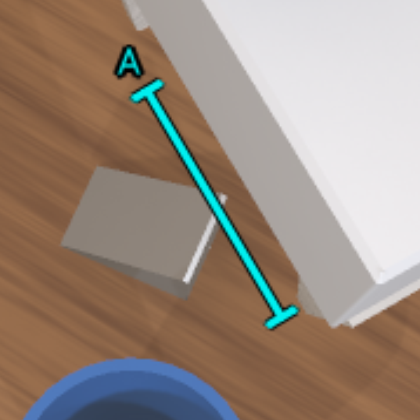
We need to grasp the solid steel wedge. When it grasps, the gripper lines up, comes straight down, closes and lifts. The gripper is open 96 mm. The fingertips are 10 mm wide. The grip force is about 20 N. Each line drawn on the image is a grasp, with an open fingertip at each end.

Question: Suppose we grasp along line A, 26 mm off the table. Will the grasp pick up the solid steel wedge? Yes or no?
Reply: No
